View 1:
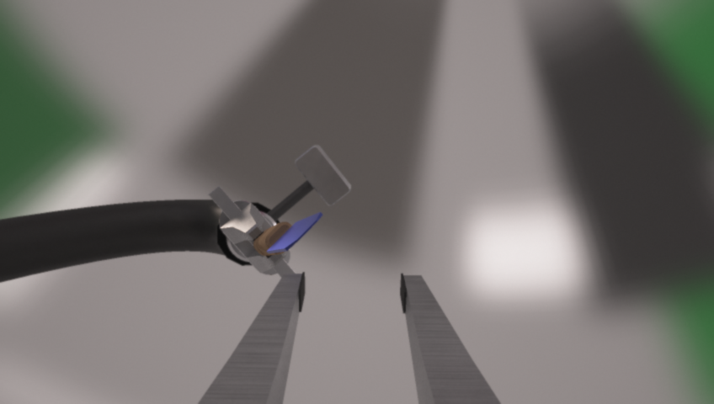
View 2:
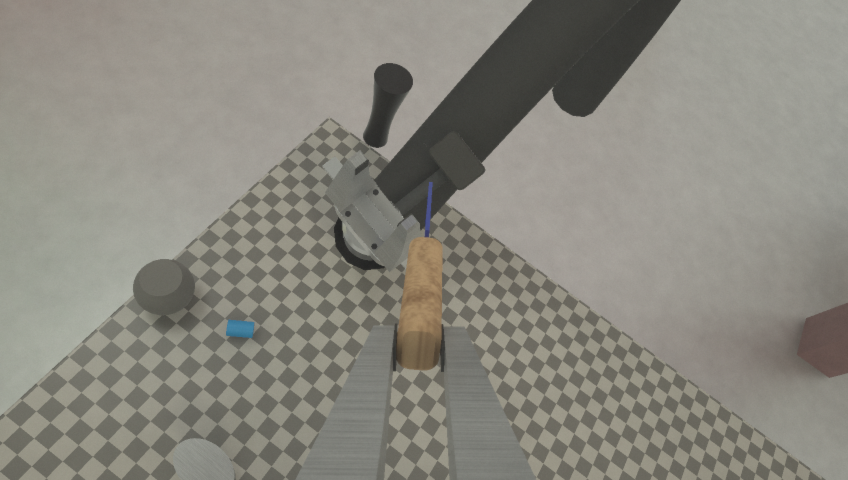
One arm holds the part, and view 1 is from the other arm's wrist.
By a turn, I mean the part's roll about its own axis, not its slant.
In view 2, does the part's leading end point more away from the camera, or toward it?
Away
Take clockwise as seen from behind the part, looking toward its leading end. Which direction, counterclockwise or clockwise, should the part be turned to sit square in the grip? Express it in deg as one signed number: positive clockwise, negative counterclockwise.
-4
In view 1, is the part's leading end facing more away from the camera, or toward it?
Toward
